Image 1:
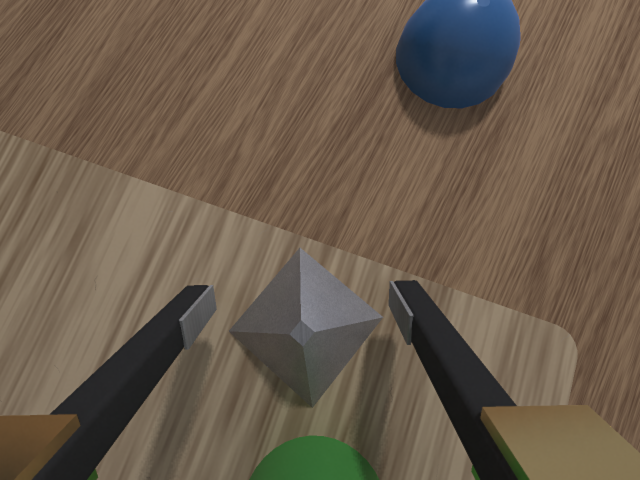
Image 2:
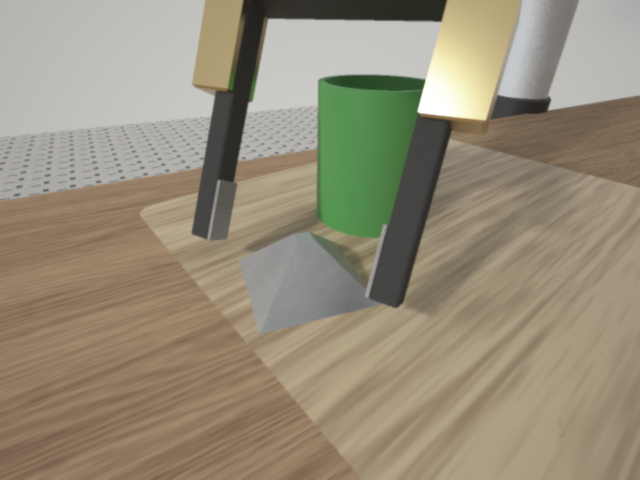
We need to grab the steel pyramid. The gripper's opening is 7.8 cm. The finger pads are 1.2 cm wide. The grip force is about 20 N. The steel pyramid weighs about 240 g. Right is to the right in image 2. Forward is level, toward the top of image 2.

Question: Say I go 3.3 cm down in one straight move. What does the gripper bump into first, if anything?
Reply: The table
